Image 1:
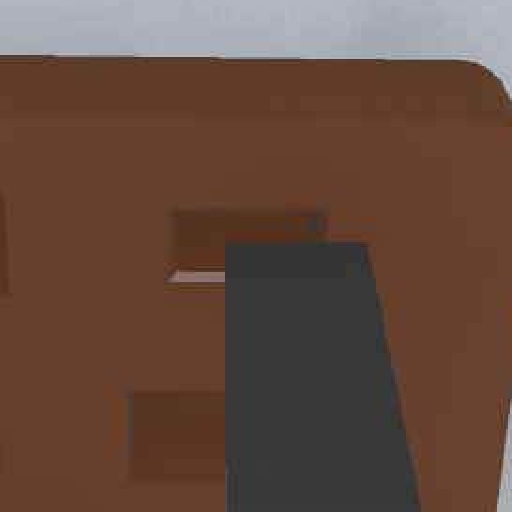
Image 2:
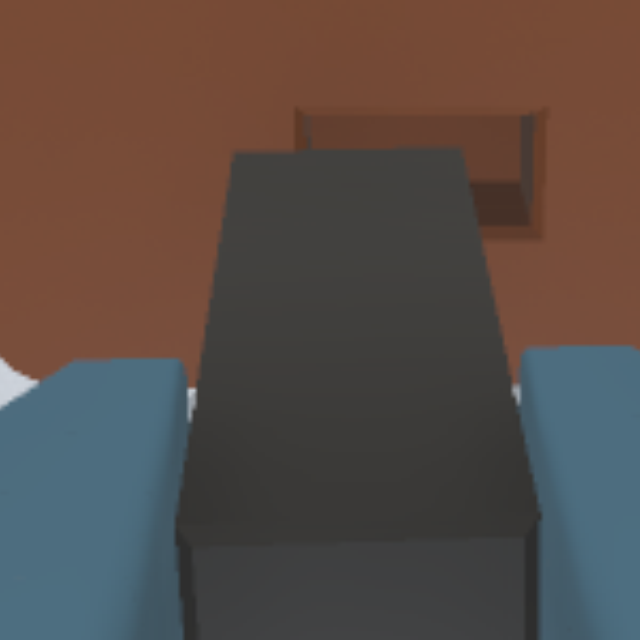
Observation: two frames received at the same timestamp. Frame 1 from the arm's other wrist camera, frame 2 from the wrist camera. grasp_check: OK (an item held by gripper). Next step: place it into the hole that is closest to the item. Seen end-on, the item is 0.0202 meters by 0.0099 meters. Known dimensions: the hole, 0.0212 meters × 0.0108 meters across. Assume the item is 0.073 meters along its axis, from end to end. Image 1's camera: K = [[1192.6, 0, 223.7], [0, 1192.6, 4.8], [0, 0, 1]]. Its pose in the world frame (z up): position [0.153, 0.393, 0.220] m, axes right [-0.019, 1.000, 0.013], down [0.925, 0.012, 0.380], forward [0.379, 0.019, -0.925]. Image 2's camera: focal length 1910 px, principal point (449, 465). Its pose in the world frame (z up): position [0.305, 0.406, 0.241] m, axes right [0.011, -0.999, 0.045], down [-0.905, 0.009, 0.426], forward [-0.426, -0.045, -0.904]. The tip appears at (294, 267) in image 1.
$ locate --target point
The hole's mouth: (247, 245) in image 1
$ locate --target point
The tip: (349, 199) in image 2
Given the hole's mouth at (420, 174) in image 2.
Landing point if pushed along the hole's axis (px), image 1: (291, 243)
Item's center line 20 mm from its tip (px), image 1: (303, 356)

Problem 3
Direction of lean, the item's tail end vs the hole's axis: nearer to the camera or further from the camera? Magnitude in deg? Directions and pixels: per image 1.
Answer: 0.8 degrees nearer

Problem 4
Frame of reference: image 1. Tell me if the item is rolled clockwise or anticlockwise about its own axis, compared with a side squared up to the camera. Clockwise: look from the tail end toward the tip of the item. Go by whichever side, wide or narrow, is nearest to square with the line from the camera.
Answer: Clockwise

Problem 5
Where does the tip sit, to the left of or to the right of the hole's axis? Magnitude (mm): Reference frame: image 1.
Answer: 6.6 mm right
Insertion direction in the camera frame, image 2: [-0.04, -0.43, 0.90]

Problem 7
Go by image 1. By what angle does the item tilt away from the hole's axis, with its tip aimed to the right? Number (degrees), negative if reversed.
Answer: 0.6
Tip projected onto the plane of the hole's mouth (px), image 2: (349, 179)
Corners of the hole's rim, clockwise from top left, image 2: (305, 117), (535, 117), (532, 229), (307, 230)
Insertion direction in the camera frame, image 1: [-0.01, -0.38, 0.93]
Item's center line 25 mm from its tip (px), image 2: (352, 298)
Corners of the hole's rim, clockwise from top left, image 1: (176, 213), (320, 215), (316, 276), (176, 275)
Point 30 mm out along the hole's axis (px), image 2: (432, 283)
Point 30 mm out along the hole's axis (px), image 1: (254, 380)

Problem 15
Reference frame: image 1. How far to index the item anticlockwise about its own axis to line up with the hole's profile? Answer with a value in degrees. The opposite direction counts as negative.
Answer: -1.0

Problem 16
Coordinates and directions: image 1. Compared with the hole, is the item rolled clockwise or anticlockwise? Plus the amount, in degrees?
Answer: 1.0 degrees anticlockwise
